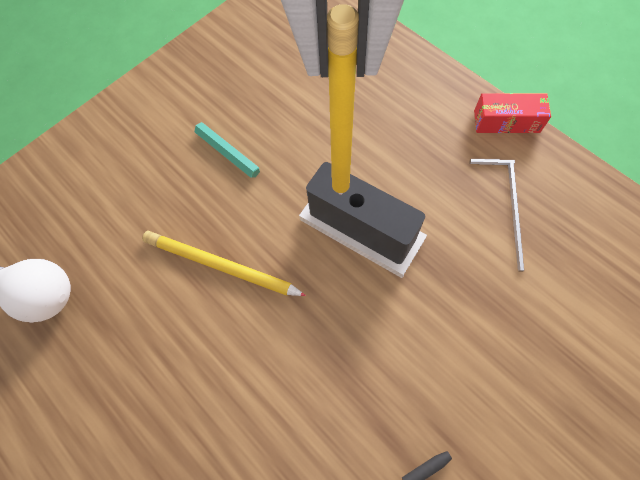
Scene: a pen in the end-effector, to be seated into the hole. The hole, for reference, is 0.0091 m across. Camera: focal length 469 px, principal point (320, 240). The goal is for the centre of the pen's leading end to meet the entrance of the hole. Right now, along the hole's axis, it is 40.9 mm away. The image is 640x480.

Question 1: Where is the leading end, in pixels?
(340, 194)
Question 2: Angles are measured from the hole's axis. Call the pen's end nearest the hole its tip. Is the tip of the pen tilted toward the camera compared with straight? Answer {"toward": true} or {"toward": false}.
{"toward": false}
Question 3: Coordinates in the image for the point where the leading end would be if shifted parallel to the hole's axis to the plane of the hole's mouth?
(340, 227)
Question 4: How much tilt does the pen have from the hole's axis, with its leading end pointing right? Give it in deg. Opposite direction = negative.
-1
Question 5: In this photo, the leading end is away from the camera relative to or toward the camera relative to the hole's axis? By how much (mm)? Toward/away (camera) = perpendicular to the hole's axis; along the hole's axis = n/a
Toward, 17 mm
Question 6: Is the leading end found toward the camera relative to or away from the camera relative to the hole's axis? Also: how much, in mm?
Toward, 17 mm
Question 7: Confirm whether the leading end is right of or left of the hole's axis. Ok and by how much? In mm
Left, 9 mm
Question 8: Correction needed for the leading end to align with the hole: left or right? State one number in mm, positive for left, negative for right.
-9
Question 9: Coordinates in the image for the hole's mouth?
(356, 200)
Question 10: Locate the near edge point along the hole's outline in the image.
(356, 207)
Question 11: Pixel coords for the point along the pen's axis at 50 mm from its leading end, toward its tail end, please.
(341, 143)
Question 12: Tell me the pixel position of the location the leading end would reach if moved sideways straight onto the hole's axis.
(359, 164)
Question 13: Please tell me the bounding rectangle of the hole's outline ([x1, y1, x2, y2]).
[349, 193, 364, 207]
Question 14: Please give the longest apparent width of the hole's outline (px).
16 px
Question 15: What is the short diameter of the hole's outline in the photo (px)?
14 px
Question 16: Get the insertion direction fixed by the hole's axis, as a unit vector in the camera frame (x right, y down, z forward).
[0.04, 0.37, 0.93]
